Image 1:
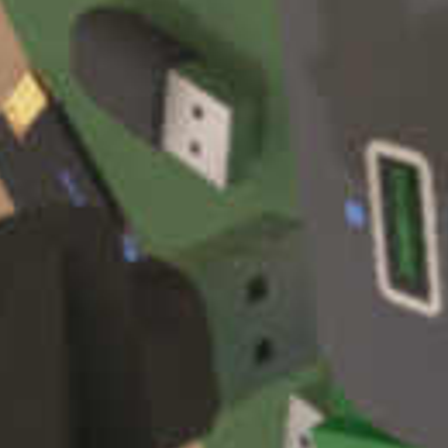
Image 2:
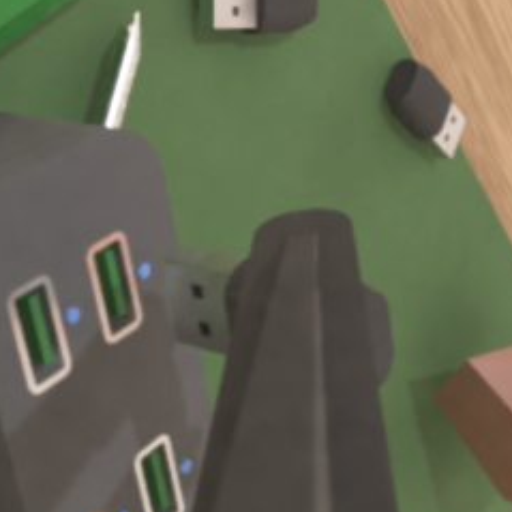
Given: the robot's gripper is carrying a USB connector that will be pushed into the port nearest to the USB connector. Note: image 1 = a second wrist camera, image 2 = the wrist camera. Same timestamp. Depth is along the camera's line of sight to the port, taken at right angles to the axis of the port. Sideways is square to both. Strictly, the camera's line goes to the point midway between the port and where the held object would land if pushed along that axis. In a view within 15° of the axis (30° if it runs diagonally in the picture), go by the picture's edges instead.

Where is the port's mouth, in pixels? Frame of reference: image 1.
(404, 228)
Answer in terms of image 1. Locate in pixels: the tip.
(295, 284)
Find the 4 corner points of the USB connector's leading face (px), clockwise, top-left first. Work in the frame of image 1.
(268, 208), (307, 222), (322, 361), (283, 343)
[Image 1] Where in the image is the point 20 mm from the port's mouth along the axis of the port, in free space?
(218, 321)
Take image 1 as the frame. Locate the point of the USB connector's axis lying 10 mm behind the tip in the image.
(198, 333)
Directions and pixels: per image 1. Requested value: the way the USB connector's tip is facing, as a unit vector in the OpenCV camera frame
[0.80, -0.30, 0.52]
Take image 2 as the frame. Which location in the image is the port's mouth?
(115, 287)
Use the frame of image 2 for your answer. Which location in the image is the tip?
(180, 293)
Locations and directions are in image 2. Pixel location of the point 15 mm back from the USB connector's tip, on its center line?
(270, 316)
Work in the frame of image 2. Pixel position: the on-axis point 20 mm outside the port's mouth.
(227, 317)
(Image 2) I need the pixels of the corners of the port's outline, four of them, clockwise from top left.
(91, 253), (119, 237), (137, 319), (111, 337)
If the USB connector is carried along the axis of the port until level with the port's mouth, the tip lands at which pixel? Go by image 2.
(119, 278)
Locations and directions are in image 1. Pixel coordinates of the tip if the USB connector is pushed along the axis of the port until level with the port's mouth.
(395, 234)
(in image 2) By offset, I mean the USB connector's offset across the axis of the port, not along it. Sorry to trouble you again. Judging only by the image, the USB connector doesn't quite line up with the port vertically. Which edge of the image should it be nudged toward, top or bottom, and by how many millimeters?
Bottom, 1.4 mm
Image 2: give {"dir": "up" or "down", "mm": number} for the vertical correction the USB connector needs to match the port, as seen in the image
{"dir": "down", "mm": 1.4}
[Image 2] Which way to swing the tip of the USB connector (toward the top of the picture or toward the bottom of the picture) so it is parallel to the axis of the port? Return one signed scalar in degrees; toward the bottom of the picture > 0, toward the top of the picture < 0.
0
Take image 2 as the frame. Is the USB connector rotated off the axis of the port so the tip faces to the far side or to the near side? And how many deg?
0 degrees
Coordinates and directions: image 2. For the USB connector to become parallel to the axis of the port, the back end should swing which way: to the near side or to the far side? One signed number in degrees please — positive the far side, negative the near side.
0
